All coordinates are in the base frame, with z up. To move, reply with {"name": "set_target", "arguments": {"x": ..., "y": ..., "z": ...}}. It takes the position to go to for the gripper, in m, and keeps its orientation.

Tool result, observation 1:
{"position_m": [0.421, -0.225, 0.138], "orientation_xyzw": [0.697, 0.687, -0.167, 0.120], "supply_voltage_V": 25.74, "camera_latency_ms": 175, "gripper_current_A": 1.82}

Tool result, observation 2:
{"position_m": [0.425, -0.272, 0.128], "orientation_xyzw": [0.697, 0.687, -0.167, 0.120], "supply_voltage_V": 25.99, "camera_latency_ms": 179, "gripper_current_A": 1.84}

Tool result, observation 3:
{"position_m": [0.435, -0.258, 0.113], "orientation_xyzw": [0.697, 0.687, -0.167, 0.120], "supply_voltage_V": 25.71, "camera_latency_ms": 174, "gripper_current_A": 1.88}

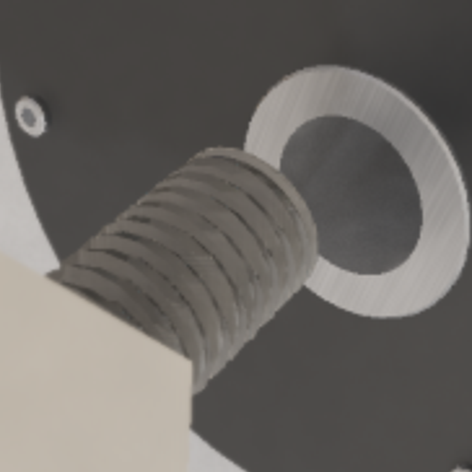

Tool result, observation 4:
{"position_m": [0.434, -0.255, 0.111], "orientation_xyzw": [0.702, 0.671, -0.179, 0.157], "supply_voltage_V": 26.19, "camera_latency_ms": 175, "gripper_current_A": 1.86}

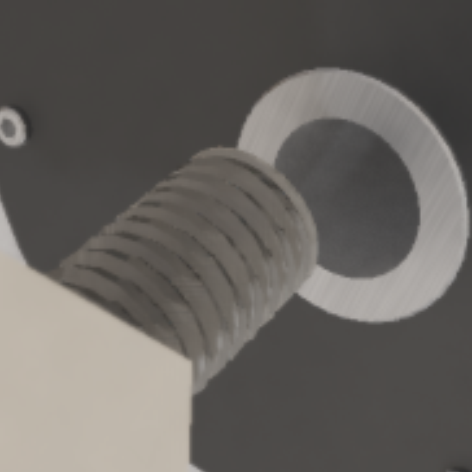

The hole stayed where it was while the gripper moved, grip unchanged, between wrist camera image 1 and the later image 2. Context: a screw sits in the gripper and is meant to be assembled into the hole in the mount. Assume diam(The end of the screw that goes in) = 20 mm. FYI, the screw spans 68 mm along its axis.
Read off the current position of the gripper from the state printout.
[0.434, -0.255, 0.111]
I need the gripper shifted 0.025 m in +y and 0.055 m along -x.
{"name": "set_target", "arguments": {"x": 0.379, "y": -0.230, "z": 0.111}}
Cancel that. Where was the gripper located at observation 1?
[0.421, -0.225, 0.138]
